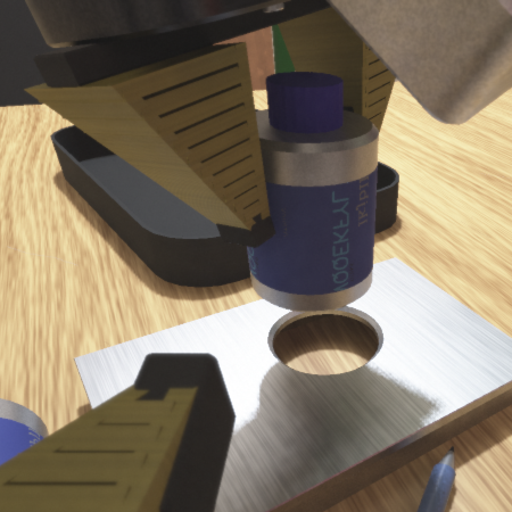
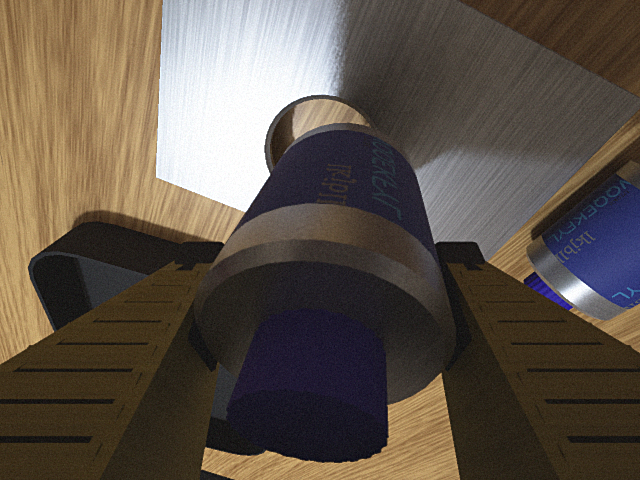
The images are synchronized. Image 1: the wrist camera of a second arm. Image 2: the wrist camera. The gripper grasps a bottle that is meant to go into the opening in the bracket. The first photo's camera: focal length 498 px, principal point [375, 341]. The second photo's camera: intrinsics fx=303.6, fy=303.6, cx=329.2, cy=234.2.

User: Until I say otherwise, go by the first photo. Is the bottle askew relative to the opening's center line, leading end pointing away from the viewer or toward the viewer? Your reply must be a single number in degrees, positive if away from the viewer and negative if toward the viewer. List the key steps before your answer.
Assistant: Leading end at [313, 281]
50 mm back along its center line: [307, 143]
If it were straight, that would be at [307, 143]
The difference has a component of 0.0 px away from the viewer
At about 0.99 px/mm, that's 0.0 / 0.99 = 0.0 mm
Its rear end leans asin(0.0 / 50) = 0° that way
So: 0

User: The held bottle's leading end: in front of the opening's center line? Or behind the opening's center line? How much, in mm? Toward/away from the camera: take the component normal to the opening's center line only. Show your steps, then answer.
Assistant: The first photo: leading end at [313, 281], opening at [326, 336]
The second photo: leading end at [344, 192], opening at [323, 159]
Let g be the gap along the axis, d the offset away from the first photo's camera, and s the offset to the right in the first photo
s ≈ -4.6 mm
In the first photo it looks 20.5 mm out along the axis: 0.79 g + 0.61 d + 0.01 s = 20.5
In the second photo it looks 9.9 mm across the axis (right is positive): -0.53 d - 0.85 s = 9.9
Solving: g = 34.7 mm, d = -11.3 mm
So: in front, 11.3 mm

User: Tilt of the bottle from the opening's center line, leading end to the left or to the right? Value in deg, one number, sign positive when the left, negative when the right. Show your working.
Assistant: Leading end at [313, 281]
50 mm back along its center line: [307, 143]
If it were straight, that would be at [307, 143]
The difference has a component of 0.0 px to the left
At about 3.23 px/mm, that's 0.0 / 3.23 = 0.0 mm
Its rear end leans asin(0.0 / 50) = 0° that way
So: 0
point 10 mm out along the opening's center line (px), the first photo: [325, 317]
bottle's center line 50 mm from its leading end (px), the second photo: [323, 322]
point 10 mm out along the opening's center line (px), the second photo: [319, 169]
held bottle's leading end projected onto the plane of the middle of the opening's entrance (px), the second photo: [351, 152]
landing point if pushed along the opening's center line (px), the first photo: [315, 352]
